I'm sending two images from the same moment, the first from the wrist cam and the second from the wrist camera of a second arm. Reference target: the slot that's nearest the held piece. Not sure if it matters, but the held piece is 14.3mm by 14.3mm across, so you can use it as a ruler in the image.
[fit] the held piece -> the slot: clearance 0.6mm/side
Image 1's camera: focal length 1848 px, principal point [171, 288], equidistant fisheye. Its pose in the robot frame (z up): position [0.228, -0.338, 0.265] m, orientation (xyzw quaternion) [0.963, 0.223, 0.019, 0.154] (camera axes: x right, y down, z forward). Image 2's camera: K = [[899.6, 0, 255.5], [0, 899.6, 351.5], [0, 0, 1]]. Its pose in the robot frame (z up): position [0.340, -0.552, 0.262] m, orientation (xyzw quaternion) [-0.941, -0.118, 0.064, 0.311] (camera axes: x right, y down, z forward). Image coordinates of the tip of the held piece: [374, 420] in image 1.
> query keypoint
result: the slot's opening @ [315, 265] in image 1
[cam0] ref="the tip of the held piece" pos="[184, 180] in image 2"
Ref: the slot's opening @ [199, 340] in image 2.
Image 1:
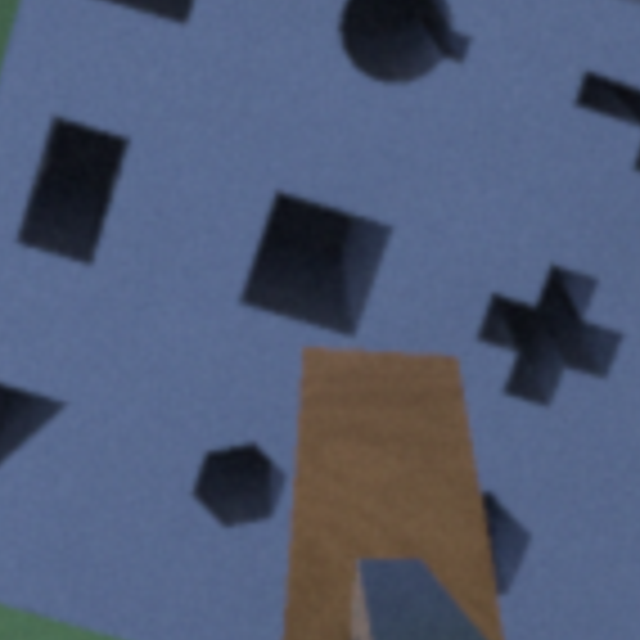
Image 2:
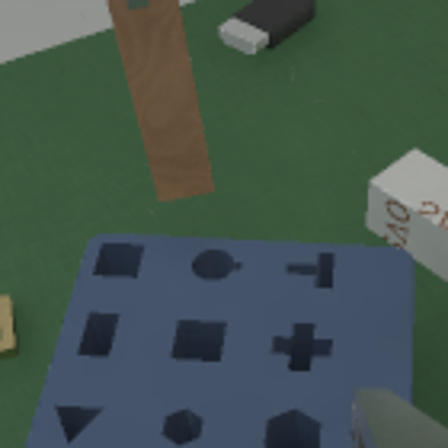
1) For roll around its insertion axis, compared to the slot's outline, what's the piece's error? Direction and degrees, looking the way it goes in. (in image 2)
Counterclockwise 15°
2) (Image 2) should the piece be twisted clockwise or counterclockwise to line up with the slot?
clockwise
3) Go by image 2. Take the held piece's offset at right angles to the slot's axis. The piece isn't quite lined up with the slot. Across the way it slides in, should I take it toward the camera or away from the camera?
toward
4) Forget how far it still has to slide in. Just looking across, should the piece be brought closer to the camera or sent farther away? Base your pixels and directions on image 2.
closer
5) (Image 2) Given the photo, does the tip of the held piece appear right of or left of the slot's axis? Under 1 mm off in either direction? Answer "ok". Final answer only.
Right
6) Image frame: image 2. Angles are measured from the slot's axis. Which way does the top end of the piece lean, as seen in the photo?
Left
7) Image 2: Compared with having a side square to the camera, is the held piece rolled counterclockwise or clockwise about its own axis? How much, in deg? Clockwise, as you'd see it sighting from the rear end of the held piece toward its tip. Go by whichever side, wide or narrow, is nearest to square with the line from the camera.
3 degrees clockwise
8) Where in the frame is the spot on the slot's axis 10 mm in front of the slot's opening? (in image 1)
[319, 289]
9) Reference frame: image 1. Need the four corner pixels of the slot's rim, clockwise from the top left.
[276, 190], [393, 226], [354, 337], [238, 303]
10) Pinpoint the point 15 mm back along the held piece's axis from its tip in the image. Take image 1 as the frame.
[377, 484]
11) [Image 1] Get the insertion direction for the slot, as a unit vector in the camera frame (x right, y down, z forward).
[0.03, -0.30, 0.95]
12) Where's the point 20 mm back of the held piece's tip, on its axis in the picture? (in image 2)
[170, 118]
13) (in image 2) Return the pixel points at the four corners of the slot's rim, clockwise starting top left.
[178, 319], [227, 322], [220, 361], [170, 358]
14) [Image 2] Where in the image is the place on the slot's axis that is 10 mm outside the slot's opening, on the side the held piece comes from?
[195, 320]
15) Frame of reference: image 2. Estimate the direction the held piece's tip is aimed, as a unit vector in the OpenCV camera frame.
[0.10, 0.59, 0.80]
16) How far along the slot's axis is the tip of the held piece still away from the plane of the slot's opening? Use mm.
62.3 mm
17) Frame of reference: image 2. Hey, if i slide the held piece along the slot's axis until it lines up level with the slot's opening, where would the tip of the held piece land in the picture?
[206, 329]
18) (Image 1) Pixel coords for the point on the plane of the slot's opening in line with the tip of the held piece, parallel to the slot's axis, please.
[339, 236]
